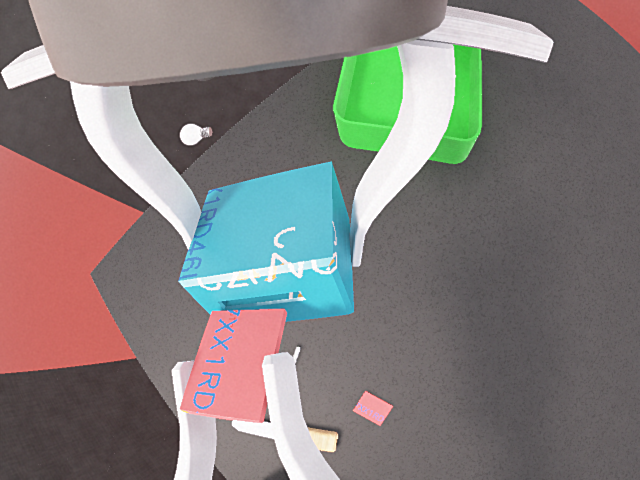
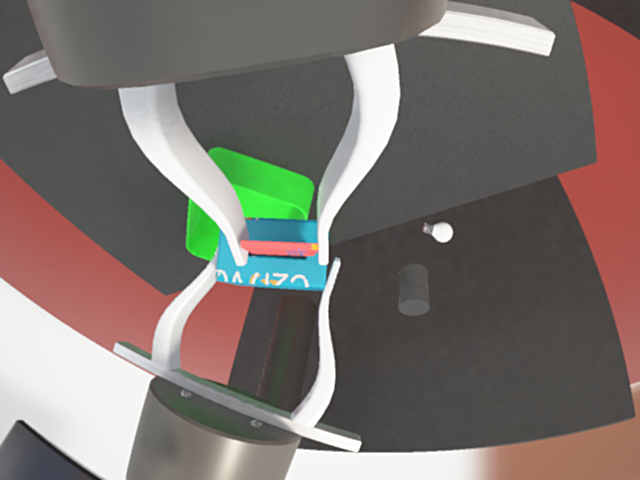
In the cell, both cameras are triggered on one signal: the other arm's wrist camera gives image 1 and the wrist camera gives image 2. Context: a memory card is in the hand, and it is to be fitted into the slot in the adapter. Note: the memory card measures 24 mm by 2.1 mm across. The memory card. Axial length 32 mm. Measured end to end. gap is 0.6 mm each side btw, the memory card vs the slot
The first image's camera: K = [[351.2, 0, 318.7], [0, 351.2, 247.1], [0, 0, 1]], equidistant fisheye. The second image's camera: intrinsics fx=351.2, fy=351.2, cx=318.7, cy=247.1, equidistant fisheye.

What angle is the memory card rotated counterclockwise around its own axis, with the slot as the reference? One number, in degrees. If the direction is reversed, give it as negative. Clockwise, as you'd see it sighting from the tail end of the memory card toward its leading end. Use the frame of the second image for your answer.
+1
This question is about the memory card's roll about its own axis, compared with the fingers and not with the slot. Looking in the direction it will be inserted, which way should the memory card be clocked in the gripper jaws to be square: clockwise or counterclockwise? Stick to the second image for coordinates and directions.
Counterclockwise
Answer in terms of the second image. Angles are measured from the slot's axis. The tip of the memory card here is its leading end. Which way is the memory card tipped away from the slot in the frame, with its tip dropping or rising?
rising
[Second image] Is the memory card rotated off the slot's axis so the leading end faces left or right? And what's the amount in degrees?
Left, 5 degrees
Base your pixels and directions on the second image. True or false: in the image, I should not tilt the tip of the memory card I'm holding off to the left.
True
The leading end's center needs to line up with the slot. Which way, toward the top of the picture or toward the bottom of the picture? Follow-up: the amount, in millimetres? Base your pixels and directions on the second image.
Up, 0.1 mm
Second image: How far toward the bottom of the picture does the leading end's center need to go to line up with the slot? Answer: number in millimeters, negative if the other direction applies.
-0.1
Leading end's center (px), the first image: (247, 311)
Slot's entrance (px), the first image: (260, 301)
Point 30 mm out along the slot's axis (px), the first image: (248, 401)
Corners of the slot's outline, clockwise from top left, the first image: (220, 302), (299, 292), (303, 298), (225, 308)
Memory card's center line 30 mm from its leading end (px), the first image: (220, 409)
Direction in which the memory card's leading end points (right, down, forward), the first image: [0.13, -0.72, 0.68]
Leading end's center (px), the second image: (282, 252)
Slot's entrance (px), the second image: (274, 253)
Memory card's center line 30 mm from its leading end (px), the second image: (280, 246)
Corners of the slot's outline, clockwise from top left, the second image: (245, 247), (306, 250), (305, 258), (244, 255)
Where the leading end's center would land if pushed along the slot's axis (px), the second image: (283, 253)
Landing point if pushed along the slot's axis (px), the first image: (249, 302)
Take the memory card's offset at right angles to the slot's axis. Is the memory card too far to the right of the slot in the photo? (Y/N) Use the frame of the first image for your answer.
N
